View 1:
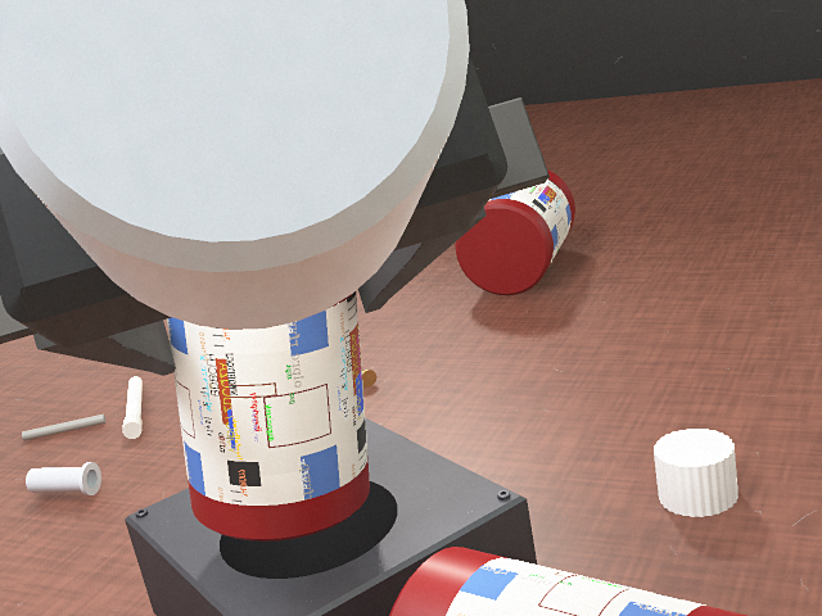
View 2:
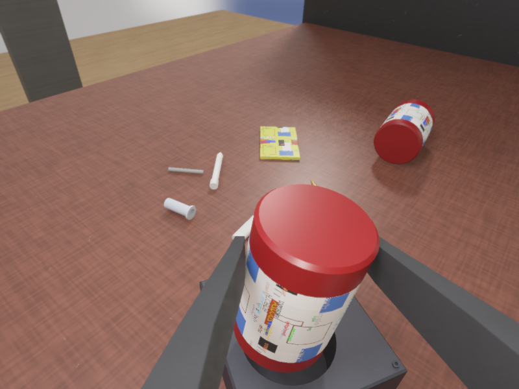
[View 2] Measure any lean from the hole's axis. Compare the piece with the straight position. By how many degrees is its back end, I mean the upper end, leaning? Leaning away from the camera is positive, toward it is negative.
+2°
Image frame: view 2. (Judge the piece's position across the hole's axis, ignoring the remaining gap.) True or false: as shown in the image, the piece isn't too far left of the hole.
False
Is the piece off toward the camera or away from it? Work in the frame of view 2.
toward
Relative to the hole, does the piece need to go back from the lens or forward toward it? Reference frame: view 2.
Back from the lens, 1.6 mm.
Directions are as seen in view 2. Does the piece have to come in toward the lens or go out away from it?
out
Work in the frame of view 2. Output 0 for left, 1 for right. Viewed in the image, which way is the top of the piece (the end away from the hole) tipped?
1
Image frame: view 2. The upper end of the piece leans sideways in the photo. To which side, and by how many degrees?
Right, 7°
